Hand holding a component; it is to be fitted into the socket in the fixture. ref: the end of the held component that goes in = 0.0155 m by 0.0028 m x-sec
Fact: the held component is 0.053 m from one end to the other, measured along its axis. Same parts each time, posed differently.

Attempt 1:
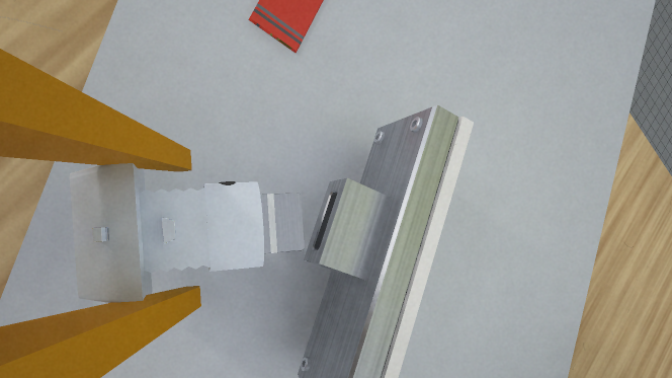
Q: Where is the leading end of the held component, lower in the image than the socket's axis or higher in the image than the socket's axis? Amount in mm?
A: lower, 2.7 mm

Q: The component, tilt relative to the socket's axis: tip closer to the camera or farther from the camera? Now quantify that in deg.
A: closer, 3 degrees

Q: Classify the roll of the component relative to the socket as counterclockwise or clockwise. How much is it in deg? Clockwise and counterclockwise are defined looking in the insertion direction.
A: 0 degrees

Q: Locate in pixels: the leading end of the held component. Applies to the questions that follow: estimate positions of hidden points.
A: (301, 221)

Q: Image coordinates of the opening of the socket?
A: (324, 220)

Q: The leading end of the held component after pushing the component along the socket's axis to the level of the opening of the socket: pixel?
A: (323, 230)

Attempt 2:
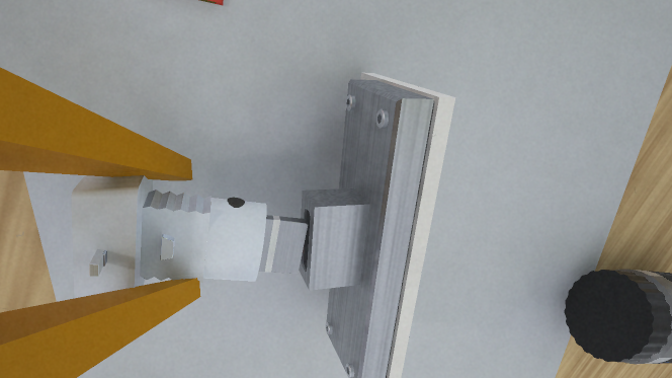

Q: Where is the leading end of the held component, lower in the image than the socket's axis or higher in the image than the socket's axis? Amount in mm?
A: lower, 1.6 mm

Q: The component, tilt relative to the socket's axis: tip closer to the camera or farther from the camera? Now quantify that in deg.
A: closer, 1 degree

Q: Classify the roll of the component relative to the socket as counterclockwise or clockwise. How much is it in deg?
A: clockwise, 1 degree

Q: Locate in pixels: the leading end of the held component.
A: (302, 246)

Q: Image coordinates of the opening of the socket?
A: (305, 240)

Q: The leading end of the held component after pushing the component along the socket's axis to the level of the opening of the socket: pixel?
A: (306, 246)

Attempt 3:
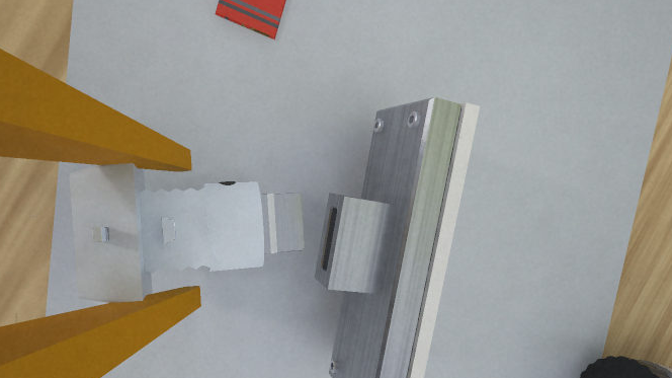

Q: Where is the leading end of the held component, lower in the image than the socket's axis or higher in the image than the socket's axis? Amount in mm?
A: higher, 3.8 mm

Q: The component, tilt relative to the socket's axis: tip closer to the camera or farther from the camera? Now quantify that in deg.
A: closer, 2 degrees

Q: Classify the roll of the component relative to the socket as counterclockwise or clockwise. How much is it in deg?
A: counterclockwise, 9 degrees

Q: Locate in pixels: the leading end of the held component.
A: (301, 221)

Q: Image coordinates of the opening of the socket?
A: (328, 239)

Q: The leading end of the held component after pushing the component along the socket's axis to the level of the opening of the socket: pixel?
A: (326, 225)

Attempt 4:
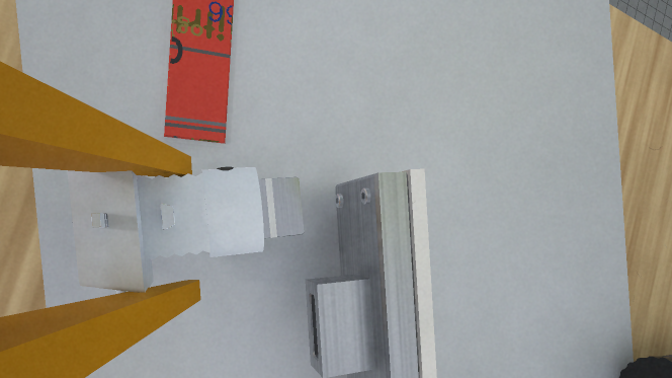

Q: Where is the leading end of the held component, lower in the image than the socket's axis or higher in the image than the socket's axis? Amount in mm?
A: higher, 33.0 mm

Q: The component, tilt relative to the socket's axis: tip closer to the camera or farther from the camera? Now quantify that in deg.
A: 0 degrees

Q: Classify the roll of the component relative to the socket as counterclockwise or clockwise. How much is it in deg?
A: 0 degrees

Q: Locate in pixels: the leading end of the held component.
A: (300, 205)

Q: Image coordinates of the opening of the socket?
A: (313, 326)

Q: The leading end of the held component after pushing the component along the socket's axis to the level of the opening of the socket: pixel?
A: (305, 205)

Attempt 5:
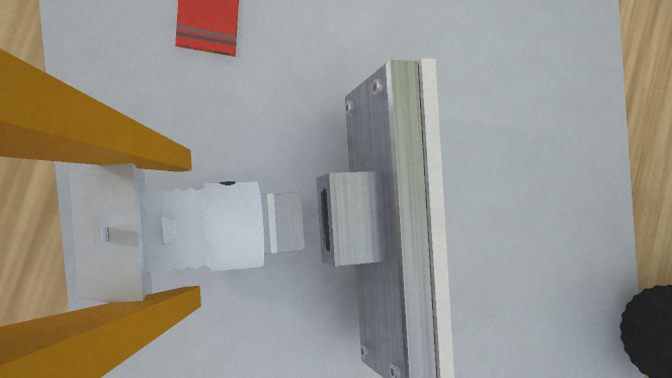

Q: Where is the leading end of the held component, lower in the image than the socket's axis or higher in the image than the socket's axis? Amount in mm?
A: 0.0 mm

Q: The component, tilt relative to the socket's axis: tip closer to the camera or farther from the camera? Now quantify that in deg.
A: 0 degrees

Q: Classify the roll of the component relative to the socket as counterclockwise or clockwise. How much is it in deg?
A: 0 degrees

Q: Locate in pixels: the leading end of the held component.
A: (301, 221)

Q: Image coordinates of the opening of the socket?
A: (325, 220)

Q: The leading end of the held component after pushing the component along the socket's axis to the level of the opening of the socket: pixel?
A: (325, 220)

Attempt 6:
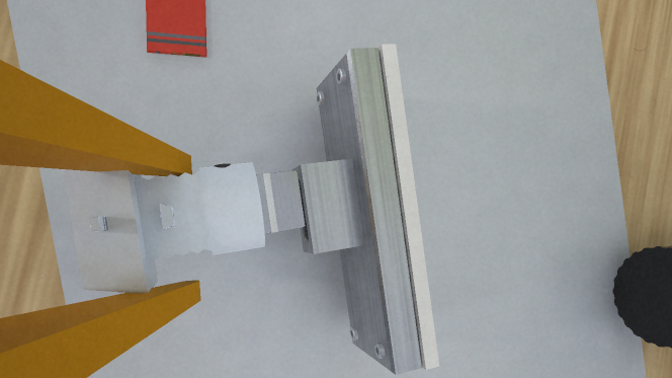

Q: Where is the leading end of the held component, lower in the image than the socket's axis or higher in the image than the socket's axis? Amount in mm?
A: higher, 3.2 mm

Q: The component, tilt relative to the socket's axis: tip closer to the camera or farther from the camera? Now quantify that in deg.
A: 0 degrees

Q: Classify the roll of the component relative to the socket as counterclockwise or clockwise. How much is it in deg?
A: 0 degrees

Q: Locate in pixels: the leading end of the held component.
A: (299, 199)

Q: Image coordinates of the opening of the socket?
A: (302, 210)

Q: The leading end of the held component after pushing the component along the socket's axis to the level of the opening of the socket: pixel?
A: (305, 198)

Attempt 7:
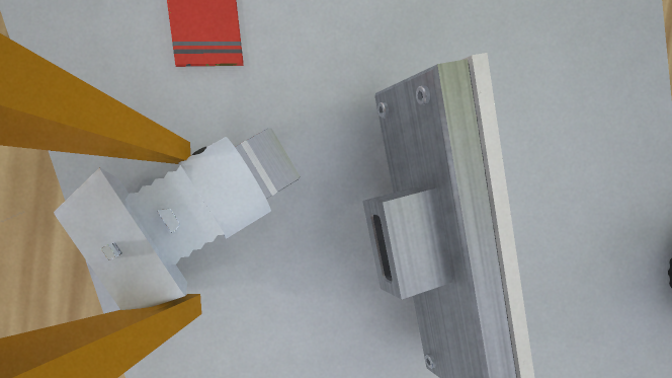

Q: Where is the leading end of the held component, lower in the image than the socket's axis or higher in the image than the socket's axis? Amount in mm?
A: higher, 30.2 mm

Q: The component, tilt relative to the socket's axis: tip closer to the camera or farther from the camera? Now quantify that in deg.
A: closer, 1 degree

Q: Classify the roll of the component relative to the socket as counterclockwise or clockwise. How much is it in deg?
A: counterclockwise, 5 degrees

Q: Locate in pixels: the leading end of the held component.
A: (284, 153)

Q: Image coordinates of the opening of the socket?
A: (381, 248)

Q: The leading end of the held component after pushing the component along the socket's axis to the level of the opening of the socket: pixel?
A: (337, 142)

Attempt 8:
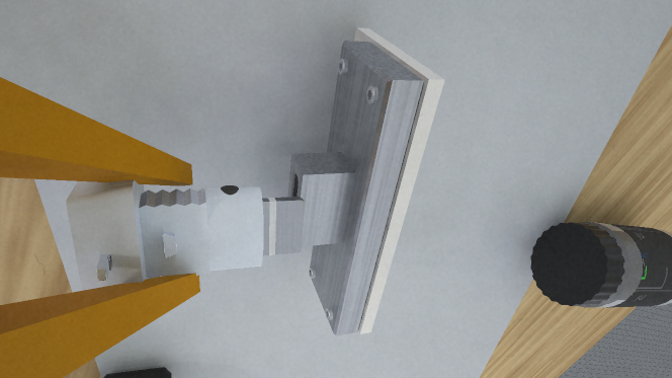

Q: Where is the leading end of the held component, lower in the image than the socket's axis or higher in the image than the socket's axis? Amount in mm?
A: lower, 6.6 mm

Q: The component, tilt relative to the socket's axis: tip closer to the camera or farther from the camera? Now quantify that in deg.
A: closer, 1 degree

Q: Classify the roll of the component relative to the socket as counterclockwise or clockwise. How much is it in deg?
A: counterclockwise, 13 degrees

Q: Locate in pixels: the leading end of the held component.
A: (301, 224)

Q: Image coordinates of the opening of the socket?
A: (293, 201)

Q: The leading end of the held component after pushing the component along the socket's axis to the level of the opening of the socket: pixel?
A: (302, 224)
